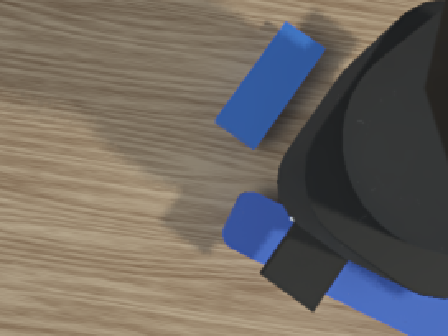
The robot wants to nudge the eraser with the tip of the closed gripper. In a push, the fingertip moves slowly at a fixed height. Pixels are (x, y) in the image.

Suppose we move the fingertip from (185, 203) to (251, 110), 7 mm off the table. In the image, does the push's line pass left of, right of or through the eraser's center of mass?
Through it

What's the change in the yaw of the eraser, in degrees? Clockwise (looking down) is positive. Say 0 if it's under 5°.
0
